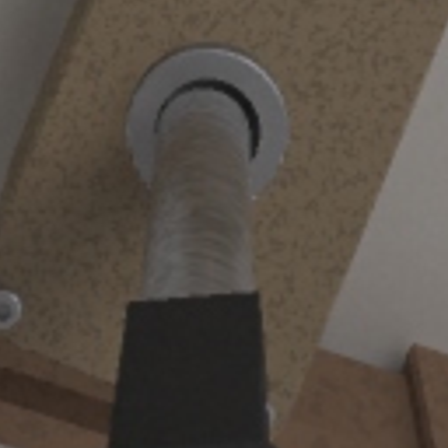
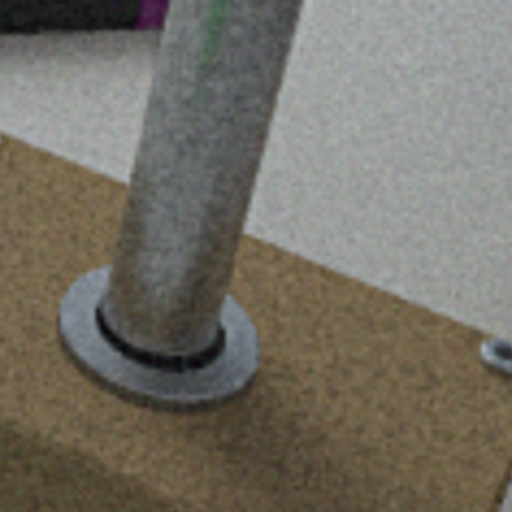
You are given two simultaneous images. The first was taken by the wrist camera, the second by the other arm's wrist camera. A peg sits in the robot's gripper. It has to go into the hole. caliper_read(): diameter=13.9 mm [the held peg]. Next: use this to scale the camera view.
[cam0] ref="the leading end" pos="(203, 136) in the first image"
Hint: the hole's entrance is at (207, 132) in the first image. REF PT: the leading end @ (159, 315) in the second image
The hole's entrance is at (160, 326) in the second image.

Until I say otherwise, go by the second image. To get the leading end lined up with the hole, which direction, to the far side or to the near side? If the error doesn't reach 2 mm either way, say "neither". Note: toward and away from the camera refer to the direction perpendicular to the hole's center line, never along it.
neither

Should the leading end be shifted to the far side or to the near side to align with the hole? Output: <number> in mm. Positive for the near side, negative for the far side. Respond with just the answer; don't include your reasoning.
-1

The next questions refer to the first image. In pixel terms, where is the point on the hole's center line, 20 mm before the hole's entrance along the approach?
(204, 214)

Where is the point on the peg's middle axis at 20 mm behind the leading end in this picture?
(199, 220)

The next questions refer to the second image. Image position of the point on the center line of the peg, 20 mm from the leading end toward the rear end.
(191, 184)

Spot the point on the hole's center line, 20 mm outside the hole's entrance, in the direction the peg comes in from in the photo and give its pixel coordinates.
(192, 195)

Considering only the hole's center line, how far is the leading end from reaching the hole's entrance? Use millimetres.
2 mm

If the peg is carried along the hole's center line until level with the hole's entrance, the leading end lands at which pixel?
(156, 329)

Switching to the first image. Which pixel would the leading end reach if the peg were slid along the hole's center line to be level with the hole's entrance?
(203, 128)

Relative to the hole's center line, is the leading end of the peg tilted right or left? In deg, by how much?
0 deg

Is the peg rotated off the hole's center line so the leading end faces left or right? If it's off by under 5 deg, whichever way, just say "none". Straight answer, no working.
none
